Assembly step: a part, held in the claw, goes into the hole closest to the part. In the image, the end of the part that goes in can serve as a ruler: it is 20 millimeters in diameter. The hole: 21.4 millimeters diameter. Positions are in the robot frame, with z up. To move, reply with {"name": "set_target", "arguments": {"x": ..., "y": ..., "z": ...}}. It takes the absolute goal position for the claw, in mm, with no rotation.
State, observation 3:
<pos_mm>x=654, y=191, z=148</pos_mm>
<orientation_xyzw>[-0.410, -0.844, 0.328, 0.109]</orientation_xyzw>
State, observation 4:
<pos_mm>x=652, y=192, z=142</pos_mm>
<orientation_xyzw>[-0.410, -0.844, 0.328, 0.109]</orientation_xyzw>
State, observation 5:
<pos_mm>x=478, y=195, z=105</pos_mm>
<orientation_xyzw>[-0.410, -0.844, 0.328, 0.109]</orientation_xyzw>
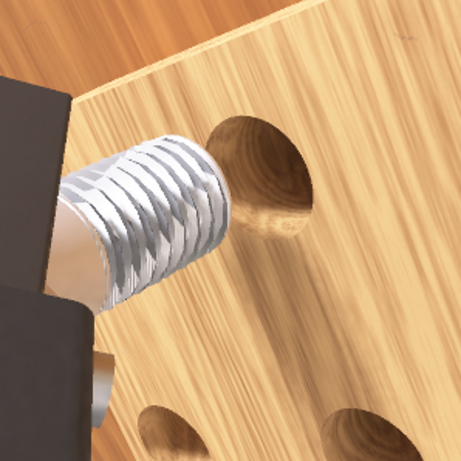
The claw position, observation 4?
x=652, y=192, z=142
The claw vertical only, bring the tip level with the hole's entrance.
{"name": "set_target", "arguments": {"x": 478, "y": 195, "z": 95}}
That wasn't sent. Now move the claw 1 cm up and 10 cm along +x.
{"name": "set_target", "arguments": {"x": 578, "y": 195, "z": 115}}
